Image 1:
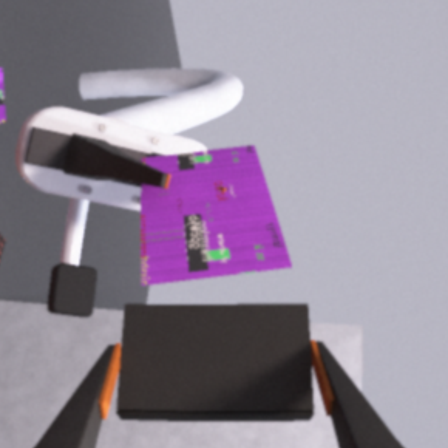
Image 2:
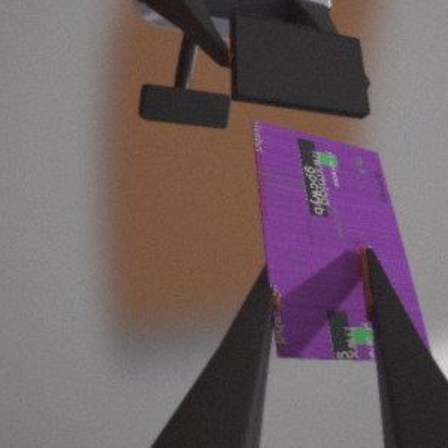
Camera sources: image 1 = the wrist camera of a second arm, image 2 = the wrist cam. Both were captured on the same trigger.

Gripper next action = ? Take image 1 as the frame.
Tilt the held card's rear end 6° right and 20° to the near side, pivoting on its tip. Move the held card 8 mm to the near side. Then guide it straight in.

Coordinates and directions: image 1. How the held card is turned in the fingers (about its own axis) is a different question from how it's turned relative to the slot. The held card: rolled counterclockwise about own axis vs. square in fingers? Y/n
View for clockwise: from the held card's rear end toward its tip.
no
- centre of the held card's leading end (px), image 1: (217, 276)
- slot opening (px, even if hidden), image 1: (216, 307)
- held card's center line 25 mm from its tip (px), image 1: (210, 232)
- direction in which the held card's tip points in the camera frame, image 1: [0.08, 0.67, -0.74]
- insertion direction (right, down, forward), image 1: [-0.02, 0.88, -0.48]
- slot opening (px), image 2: (304, 107)
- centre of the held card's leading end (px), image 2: (318, 137)
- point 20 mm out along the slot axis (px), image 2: (309, 155)
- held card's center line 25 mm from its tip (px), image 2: (329, 191)
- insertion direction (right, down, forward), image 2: [-0.09, -0.94, 0.34]
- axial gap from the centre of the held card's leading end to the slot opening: 16 mm
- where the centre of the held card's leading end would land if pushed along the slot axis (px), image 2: (314, 99)
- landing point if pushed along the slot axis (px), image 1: (216, 317)

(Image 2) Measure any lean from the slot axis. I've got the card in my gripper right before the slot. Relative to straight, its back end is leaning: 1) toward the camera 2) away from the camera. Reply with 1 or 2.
1

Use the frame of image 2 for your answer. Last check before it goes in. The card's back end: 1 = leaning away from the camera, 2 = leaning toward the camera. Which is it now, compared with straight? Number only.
2
